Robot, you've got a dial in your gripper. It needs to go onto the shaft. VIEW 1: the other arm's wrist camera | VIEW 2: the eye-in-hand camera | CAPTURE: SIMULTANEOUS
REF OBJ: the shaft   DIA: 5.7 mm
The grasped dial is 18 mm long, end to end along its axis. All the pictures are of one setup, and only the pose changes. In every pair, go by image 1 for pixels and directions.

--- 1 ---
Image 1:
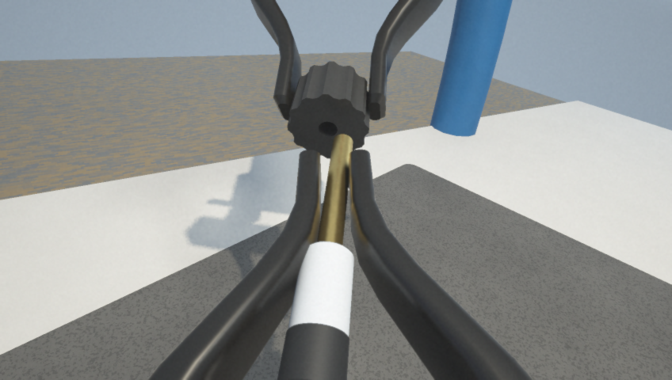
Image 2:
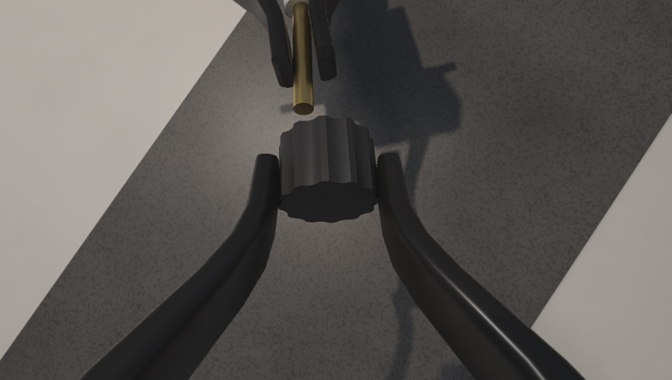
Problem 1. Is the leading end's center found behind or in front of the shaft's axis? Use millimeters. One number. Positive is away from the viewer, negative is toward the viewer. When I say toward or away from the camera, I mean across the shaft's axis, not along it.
4.0
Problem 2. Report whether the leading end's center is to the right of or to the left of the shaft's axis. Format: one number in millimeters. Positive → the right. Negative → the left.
-5.1
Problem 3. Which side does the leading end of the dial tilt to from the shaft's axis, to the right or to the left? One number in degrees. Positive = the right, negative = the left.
0.6
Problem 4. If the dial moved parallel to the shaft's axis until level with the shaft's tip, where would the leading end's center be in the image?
(324, 149)

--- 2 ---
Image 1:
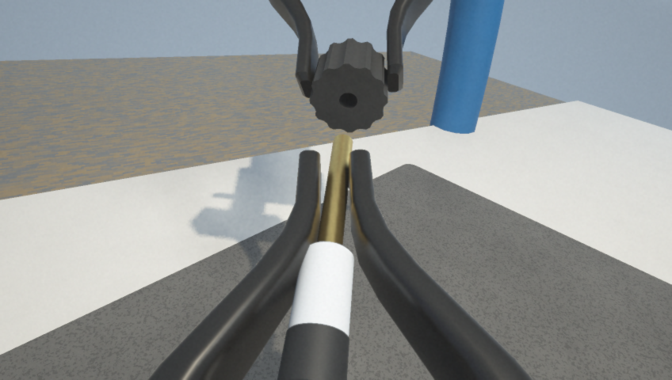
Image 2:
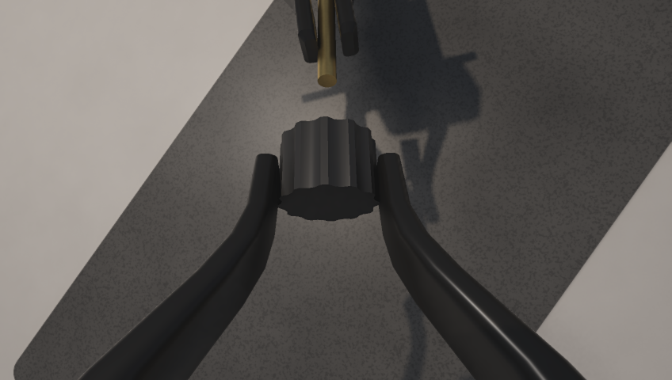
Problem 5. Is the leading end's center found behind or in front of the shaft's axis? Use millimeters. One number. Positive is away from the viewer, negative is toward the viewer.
0.0
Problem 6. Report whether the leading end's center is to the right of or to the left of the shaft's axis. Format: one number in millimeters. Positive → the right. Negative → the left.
0.0
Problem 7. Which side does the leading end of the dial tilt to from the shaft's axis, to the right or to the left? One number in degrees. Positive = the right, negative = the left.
0.0
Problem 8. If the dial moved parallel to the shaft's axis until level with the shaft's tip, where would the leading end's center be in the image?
(342, 142)

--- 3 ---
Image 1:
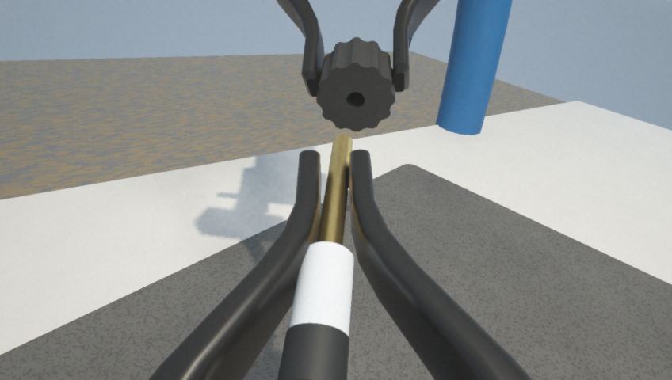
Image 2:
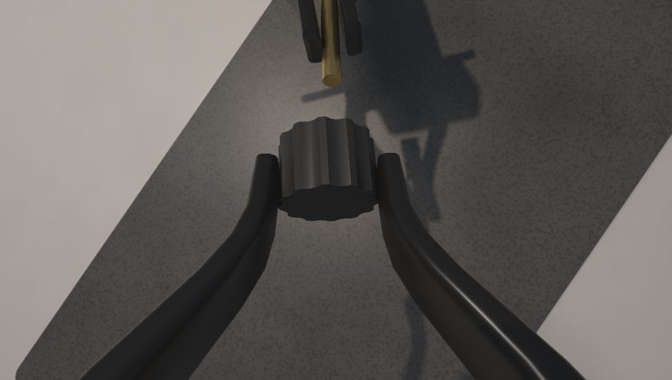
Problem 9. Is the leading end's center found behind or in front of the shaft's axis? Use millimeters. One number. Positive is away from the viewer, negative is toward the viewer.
-0.5
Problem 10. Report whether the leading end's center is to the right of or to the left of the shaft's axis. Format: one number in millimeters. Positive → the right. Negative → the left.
2.3
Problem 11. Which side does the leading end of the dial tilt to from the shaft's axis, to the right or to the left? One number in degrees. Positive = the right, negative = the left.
1.3
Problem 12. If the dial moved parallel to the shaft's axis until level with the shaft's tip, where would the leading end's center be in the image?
(351, 141)

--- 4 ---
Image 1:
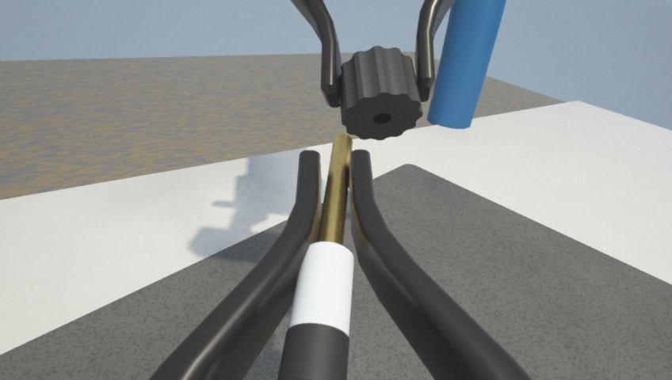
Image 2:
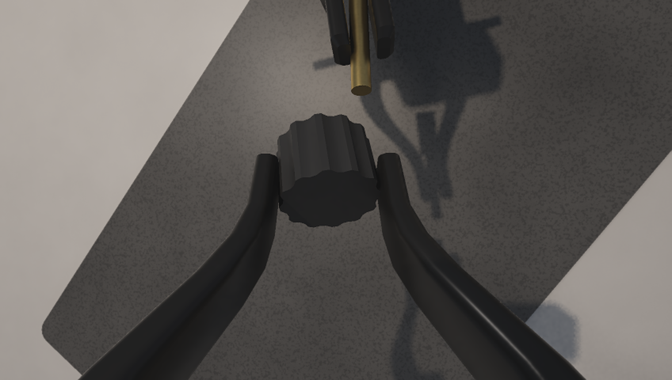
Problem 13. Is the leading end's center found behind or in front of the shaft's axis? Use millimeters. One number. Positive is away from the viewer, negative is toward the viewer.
2.1
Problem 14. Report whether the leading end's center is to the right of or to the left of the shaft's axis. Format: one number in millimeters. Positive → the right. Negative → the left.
11.2
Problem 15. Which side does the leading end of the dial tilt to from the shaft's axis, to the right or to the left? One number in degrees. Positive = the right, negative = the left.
9.0
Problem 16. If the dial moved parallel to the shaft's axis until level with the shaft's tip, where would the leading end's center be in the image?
(381, 150)
